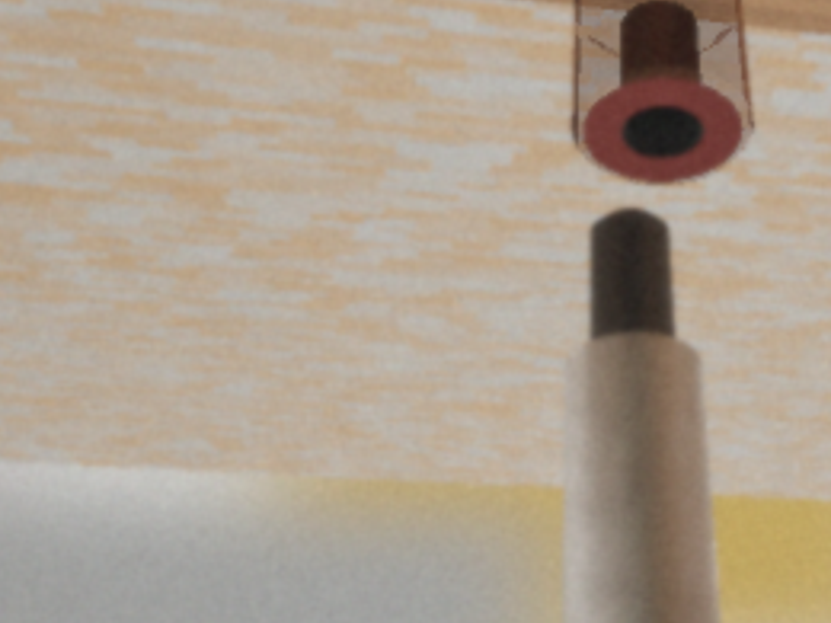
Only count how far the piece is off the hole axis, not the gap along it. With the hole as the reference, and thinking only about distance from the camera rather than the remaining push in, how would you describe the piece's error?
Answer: Closer to the camera than the target

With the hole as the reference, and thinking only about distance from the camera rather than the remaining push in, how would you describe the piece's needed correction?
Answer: Further from the camera

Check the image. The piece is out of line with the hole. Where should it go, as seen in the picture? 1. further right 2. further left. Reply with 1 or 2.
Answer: 1

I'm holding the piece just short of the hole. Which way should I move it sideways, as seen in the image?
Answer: Right.

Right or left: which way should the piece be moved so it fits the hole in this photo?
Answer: right
